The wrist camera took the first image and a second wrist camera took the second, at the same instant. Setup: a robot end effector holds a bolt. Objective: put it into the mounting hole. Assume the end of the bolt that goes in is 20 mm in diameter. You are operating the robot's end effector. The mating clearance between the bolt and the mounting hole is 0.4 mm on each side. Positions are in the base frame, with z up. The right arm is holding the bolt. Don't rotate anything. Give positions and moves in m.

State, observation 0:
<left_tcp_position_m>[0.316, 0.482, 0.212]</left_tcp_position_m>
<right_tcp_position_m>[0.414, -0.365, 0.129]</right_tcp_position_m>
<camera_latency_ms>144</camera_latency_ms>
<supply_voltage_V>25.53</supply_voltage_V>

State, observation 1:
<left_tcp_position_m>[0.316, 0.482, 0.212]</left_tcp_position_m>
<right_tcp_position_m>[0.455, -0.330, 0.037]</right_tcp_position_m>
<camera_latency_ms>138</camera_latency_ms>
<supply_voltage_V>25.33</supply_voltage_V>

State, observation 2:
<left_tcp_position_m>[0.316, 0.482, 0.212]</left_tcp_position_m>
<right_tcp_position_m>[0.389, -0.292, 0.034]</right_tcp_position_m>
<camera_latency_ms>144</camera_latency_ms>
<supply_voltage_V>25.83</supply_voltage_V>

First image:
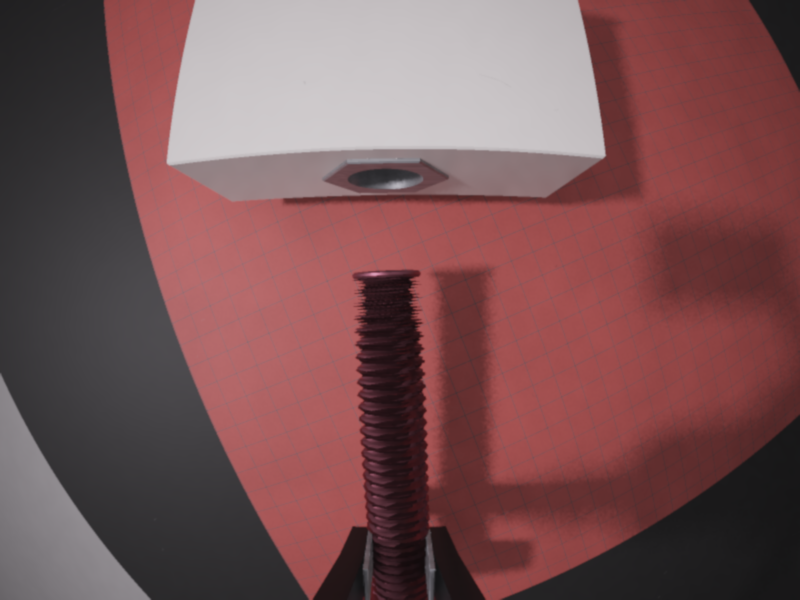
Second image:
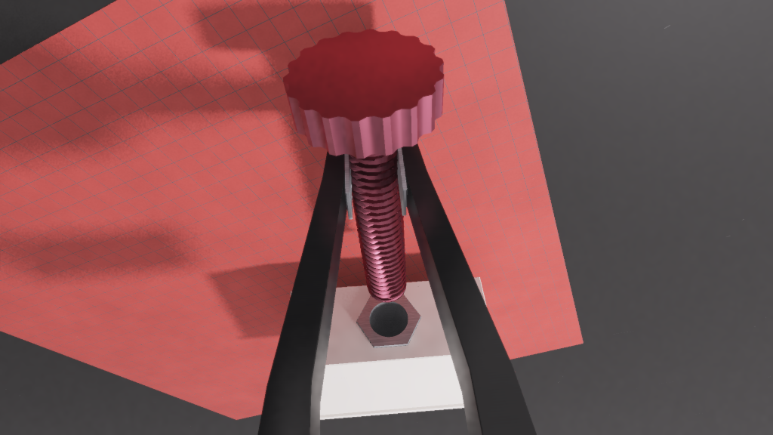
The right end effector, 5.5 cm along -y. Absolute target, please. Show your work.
Now at [0.389, -0.292, 0.034]
Move by [0.000, -0.055, 0.000]
x: 0.389 + 0.000 = 0.389
y: -0.292 - 0.055 = -0.347
z: 0.034 + 0.000 = 0.034
Answer: [0.389, -0.347, 0.034]
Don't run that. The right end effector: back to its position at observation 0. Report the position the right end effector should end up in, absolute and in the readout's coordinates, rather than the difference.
[0.414, -0.365, 0.129]
